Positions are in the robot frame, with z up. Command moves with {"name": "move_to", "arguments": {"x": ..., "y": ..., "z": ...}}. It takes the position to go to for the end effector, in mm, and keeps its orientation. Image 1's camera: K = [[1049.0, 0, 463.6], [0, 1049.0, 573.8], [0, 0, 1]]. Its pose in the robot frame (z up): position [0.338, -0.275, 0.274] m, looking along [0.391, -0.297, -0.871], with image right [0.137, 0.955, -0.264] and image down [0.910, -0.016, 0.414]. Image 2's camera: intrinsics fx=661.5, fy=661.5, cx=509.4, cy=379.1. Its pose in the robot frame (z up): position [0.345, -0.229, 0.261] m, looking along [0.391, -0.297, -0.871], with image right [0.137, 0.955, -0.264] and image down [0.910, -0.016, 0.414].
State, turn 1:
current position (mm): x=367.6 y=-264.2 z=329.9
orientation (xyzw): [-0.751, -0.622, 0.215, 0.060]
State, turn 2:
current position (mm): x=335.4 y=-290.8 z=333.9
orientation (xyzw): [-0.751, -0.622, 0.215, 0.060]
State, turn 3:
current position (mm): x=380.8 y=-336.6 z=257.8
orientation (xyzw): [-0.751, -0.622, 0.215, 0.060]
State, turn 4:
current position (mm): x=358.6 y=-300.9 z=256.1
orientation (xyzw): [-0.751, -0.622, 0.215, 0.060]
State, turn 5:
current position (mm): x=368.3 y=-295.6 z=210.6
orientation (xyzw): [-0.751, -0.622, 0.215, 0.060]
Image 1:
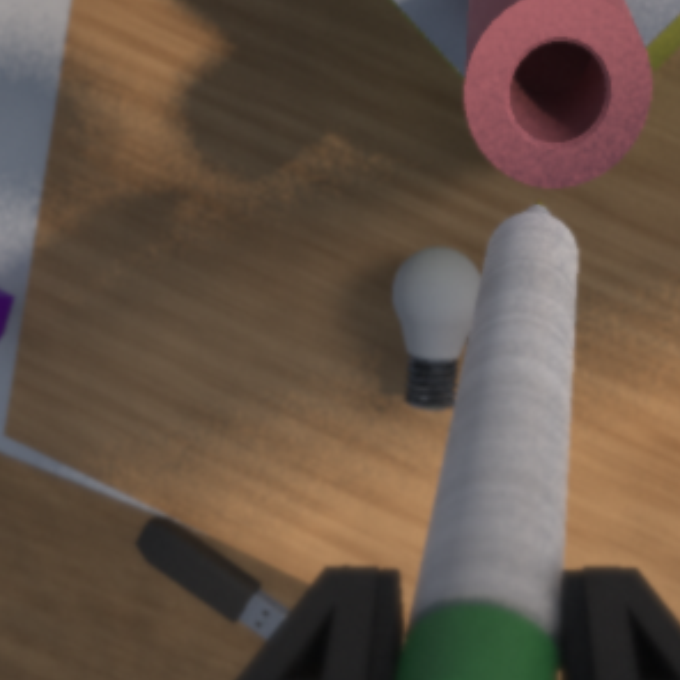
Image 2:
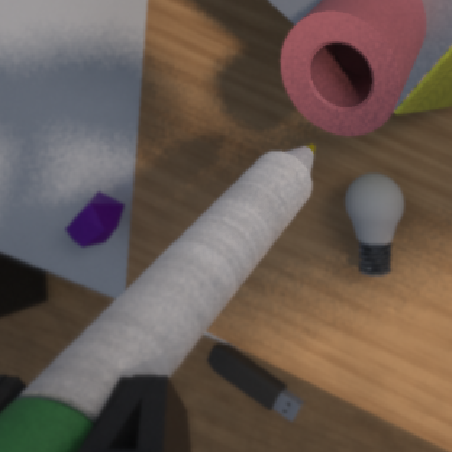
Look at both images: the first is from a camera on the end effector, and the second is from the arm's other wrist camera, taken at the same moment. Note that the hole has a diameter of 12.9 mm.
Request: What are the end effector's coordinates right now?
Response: x=368.3 y=-295.6 z=210.6
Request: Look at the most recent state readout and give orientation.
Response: [-0.751, -0.622, 0.215, 0.060]
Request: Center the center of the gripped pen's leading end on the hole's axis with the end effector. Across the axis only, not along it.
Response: {"name": "move_to", "arguments": {"x": 361.5, "y": -291.2, "z": 211.8}}
